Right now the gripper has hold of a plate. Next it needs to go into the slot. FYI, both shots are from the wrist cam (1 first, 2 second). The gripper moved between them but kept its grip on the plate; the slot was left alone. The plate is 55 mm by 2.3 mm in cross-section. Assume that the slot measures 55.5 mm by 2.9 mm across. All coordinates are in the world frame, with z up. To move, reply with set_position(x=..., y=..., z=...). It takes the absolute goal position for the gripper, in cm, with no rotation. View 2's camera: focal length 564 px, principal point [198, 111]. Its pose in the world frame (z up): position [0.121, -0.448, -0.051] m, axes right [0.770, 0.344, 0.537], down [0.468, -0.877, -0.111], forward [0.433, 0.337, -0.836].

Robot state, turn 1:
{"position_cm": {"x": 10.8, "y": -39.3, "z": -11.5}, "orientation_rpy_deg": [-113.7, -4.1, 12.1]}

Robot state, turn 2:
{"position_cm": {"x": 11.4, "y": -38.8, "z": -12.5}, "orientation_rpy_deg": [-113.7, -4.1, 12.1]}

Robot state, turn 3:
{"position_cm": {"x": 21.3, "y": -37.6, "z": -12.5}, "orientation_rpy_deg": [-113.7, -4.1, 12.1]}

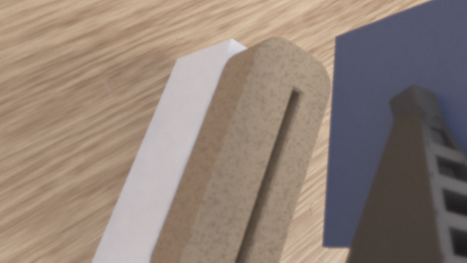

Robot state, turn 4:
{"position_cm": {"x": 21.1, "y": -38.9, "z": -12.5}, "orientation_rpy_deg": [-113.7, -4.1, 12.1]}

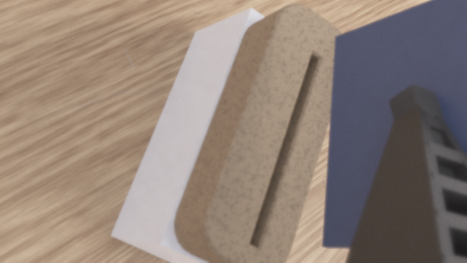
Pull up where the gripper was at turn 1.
{"x": 10.8, "y": -39.3, "z": -11.5}

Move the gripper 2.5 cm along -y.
set_position(x=21.1, y=-41.4, z=-12.5)

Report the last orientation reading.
[-113.7, -4.1, 12.1]

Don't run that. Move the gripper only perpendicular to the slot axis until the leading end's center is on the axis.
set_position(x=20.6, y=-39.3, z=-12.6)
